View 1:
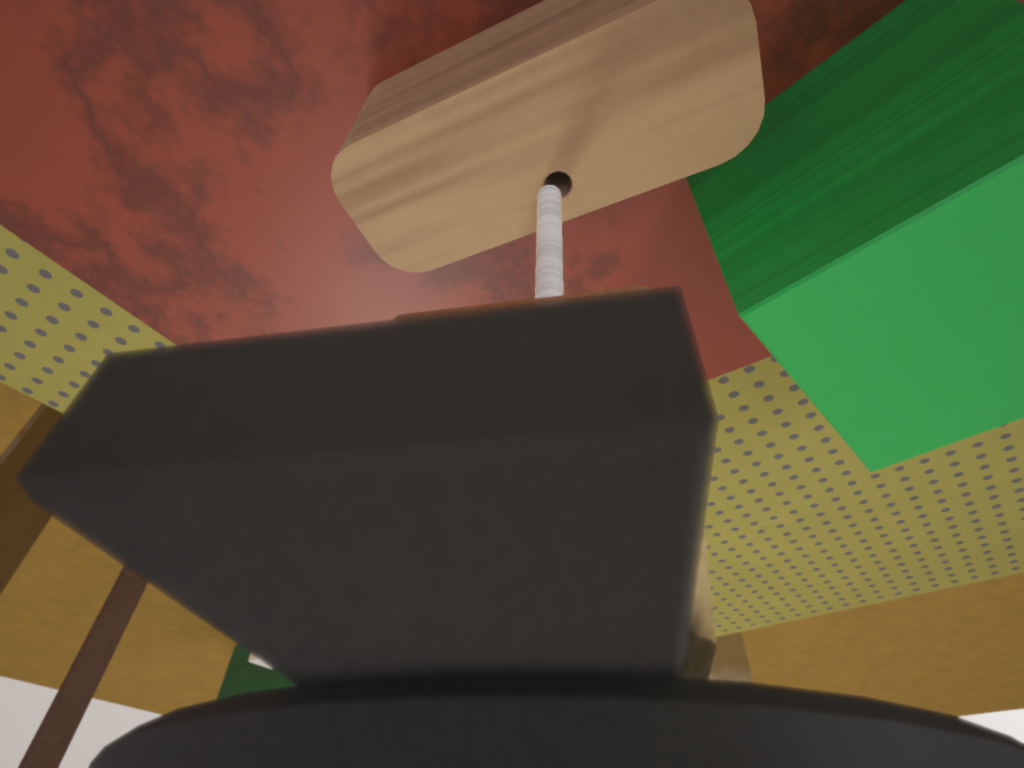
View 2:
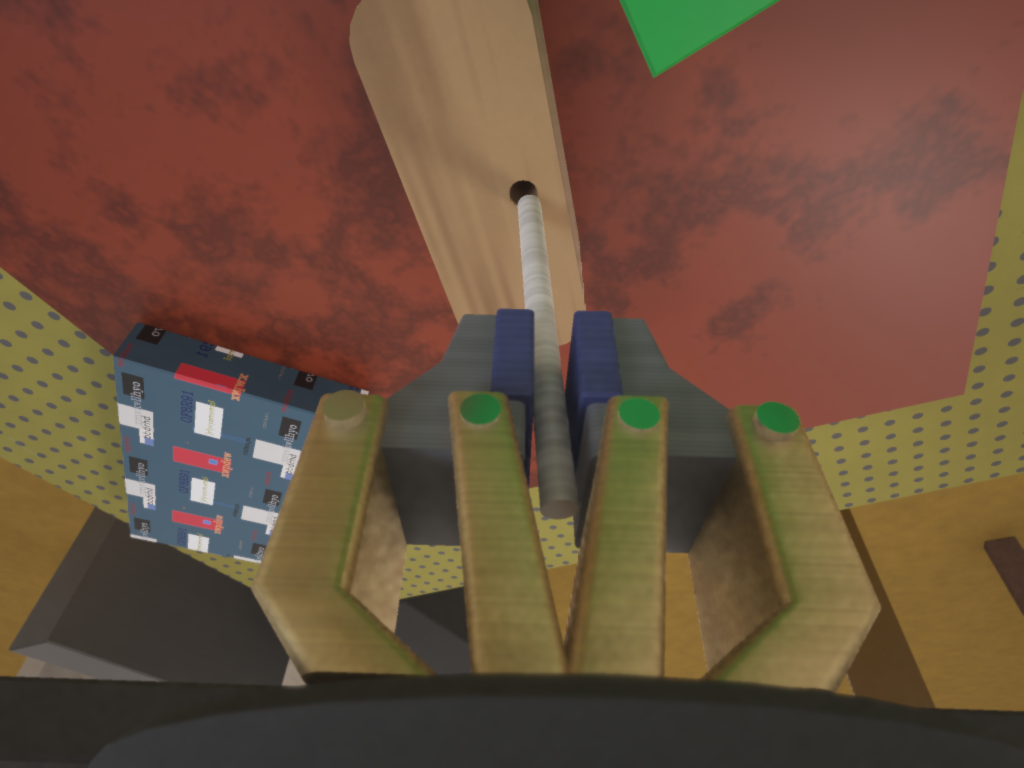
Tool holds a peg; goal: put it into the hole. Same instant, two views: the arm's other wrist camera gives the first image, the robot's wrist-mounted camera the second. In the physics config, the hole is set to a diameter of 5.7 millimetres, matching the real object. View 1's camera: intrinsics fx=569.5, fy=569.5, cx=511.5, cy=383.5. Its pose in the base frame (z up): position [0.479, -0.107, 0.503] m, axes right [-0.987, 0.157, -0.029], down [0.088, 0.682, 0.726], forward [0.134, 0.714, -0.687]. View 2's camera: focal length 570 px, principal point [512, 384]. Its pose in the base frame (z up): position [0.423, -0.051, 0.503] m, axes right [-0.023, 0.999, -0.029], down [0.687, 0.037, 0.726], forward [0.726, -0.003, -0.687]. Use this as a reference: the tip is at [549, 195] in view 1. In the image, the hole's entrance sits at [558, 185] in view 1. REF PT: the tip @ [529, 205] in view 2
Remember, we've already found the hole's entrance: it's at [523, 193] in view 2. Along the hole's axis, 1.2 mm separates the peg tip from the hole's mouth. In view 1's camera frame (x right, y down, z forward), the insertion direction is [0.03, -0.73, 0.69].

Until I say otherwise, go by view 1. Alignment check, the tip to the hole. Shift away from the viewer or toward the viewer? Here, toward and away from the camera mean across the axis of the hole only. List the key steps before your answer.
View 1: tip at [549, 195], hole at [558, 185]
View 2: tip at [529, 205], hole at [523, 193]
Let g be the gap along the axis, d the offset away from view 1's camera, and s the offset to the right in view 1
s ≈ -1.8 mm
In view 1 it looks 1.8 mm out along the axis: 0.46 g + 0.89 d + 0.01 s = 1.8
In view 2 it looks 1.3 mm across the axis (right is positive): 1.0 d + 0.07 s = 1.3
Solving: g = 1.2 mm, d = 1.4 mm
=> Toward
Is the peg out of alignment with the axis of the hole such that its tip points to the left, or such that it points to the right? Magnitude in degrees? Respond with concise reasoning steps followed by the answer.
Tip at [549, 195]
20 mm back along its center line: [549, 256]
If it were straight, that would be at [551, 251]
The difference has a component of 2.2 px to the left
At about 5.54 px/mm, that's 2.2 / 5.54 = 0.4 mm
Its back end leans asin(0.4 / 20) = 1° that way, so its tip points to the right
=> Right, 1°
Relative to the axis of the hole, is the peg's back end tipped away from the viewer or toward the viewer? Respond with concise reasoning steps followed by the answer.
Tip at [549, 195]
20 mm back along its center line: [549, 256]
If it were straight, that would be at [551, 251]
The difference has a component of 6.0 px away from the viewer
At about 4.71 px/mm, that's 6.0 / 4.71 = 1.3 mm
Its back end leans asin(1.3 / 20) = 4° that way, so its tip points toward the viewer
=> Away
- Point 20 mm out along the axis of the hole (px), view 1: [561, 239]
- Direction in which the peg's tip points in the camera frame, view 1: [0.04, -0.77, 0.64]
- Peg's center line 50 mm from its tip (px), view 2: [547, 385]
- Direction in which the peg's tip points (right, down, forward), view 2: [-0.03, -0.74, 0.67]
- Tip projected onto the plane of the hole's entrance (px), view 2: [529, 202]
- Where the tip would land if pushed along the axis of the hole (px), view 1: [549, 192]
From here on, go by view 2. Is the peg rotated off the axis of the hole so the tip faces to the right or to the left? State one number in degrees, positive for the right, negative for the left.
-4
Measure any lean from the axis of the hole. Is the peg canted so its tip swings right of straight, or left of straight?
Left
